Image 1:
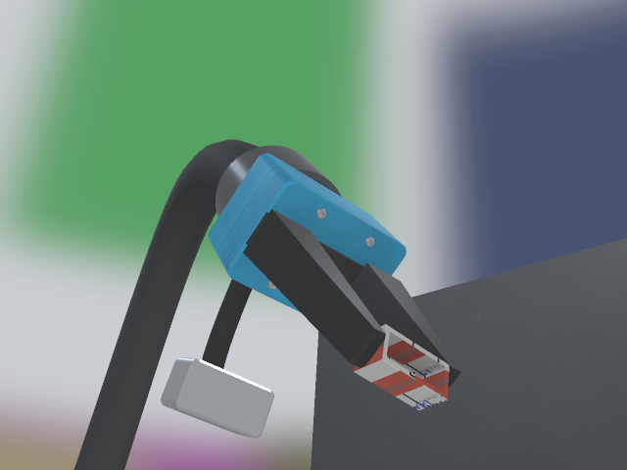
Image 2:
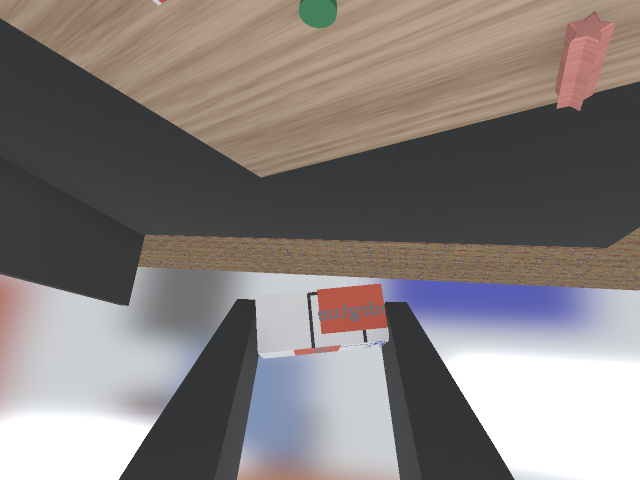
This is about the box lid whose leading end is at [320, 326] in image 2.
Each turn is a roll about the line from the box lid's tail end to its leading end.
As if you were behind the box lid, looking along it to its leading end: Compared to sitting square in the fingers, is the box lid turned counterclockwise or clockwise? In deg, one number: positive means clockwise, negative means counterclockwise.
-7
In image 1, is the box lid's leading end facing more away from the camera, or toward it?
toward
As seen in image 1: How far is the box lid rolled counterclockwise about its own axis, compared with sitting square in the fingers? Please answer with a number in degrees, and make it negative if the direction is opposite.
-7
